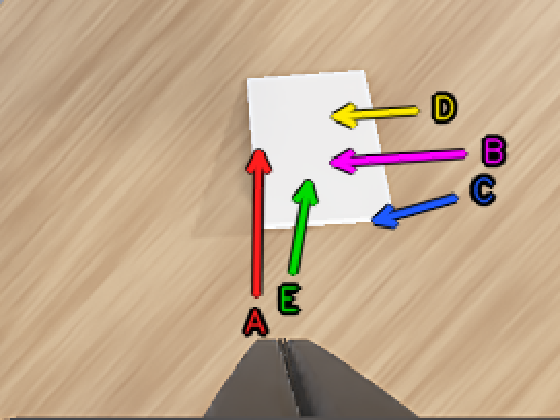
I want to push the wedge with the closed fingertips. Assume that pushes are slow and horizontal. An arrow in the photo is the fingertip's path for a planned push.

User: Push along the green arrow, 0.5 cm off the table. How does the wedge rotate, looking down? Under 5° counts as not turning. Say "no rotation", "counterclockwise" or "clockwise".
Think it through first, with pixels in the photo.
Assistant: The push goes from (293, 271) to (308, 184).
In the photo, it goes mostly up.
The center of mass is at (314, 162).
The push's line passes through the center of mass.
Pushing up, through the center of mass, slides it with almost no turn.
Answer: no rotation
